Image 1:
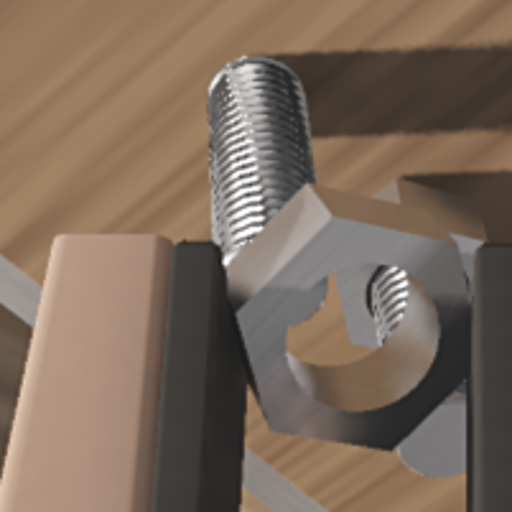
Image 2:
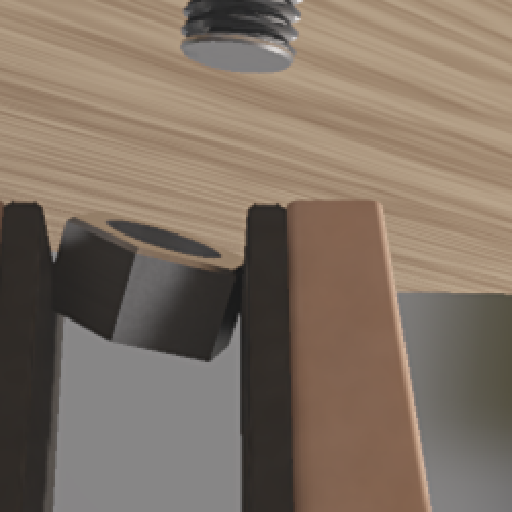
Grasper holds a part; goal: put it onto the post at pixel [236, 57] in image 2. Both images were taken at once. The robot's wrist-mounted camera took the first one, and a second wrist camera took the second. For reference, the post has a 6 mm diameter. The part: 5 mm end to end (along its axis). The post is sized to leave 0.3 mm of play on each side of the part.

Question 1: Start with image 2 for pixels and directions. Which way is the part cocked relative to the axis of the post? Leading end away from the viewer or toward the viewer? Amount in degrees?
Toward, 15 degrees

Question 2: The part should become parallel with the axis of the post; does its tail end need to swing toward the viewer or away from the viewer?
Toward

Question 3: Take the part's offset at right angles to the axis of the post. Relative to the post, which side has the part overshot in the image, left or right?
Left

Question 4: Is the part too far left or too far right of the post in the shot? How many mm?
Left, 2.5 mm

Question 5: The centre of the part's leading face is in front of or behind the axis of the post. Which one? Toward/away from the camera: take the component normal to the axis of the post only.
Behind

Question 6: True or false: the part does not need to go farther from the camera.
True

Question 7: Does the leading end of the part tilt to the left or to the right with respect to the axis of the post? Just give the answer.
Right

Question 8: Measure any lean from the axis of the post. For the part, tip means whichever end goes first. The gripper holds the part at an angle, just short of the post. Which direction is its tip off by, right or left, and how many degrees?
Right, 9 degrees
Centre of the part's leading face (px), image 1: [335, 297]
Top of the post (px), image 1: [272, 287]
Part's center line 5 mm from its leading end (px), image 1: [363, 338]
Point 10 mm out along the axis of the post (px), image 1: [282, 414]
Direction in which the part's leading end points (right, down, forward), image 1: [-0.28, -0.44, 0.86]
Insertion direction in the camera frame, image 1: [-0.12, -0.67, 0.73]
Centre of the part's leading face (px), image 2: [164, 238]
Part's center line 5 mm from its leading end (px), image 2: [139, 324]
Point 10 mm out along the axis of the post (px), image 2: [211, 254]
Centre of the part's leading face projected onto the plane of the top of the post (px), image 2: [184, 78]
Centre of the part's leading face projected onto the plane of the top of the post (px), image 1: [321, 189]

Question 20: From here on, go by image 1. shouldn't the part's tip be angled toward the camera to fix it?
yes

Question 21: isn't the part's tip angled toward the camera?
no
